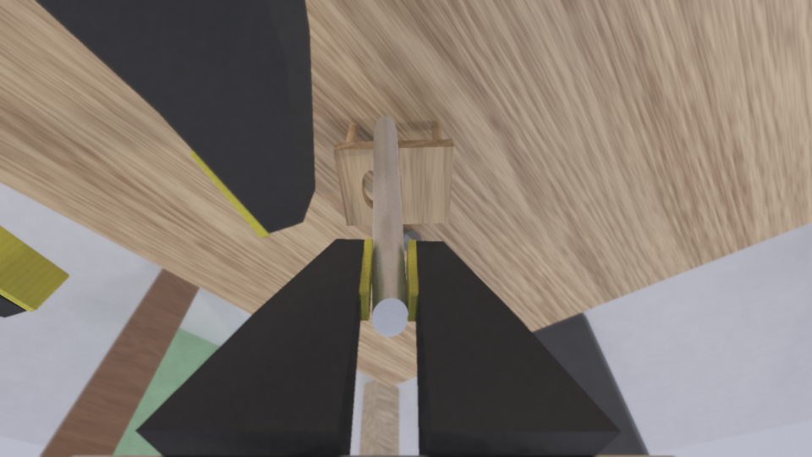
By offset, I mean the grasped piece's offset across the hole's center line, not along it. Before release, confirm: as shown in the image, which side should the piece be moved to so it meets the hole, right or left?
Left
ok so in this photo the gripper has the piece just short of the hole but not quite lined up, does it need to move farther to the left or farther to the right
farther to the left
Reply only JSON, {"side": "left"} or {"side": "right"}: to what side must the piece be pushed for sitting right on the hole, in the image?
{"side": "left"}
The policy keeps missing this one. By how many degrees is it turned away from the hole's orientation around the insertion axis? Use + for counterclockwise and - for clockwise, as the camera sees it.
-4°
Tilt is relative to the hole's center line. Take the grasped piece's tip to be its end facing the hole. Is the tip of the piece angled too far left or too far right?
Too far left
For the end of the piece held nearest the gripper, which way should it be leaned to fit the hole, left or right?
left
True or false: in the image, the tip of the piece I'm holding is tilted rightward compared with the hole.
False
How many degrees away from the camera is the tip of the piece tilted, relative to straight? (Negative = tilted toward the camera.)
-7°
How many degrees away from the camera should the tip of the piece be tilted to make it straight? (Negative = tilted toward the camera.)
7°
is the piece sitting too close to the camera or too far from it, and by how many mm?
too close to the camera, 31.4 mm
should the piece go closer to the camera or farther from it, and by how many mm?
farther from the camera, 31.4 mm
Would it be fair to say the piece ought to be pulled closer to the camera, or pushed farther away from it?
pushed
